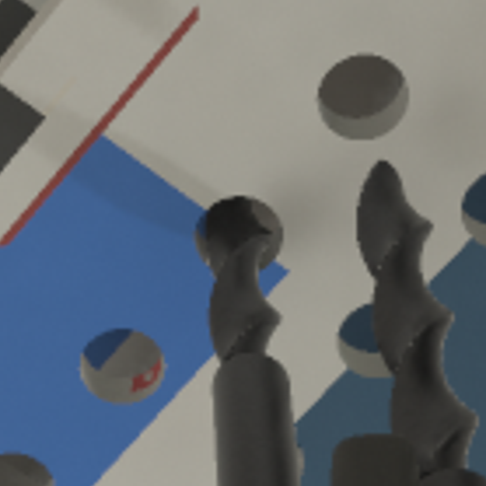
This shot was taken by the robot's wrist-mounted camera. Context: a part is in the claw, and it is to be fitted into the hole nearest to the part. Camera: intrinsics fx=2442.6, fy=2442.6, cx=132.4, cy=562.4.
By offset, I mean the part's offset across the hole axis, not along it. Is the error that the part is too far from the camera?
Yes
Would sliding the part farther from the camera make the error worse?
Yes
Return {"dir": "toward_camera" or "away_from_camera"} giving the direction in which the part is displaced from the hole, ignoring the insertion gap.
{"dir": "away_from_camera"}
